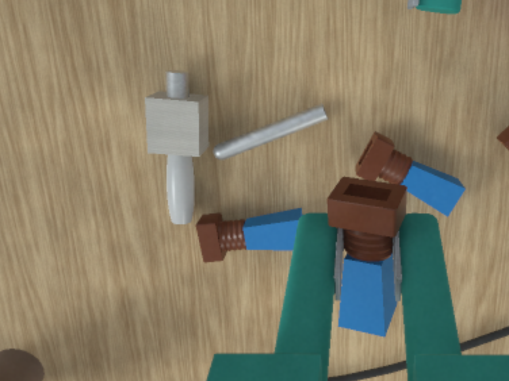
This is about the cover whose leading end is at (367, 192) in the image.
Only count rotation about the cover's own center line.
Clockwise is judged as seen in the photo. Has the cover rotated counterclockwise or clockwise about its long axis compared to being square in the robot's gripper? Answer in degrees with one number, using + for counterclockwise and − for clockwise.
-17
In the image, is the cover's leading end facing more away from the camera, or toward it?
Toward
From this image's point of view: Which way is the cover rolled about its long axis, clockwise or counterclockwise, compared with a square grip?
Clockwise
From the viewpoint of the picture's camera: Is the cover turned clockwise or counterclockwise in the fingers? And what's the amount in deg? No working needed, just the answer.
17° clockwise
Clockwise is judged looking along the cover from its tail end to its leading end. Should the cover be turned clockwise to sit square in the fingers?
Yes
